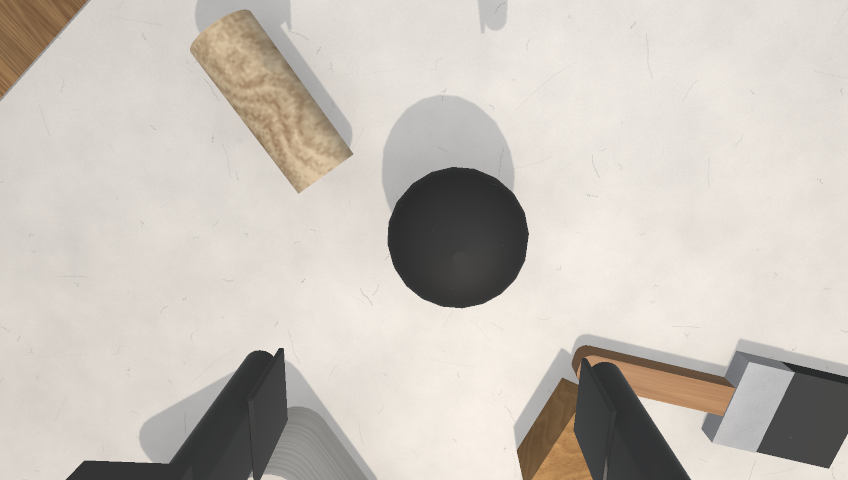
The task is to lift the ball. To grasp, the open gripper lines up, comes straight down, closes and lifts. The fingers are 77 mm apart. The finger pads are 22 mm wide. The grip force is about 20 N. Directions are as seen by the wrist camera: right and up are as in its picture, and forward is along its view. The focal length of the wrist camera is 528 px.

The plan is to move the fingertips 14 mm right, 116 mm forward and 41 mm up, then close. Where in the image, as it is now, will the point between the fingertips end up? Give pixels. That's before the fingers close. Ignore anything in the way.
[456, 236]

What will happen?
It's held firmly, and lifts cleanly.
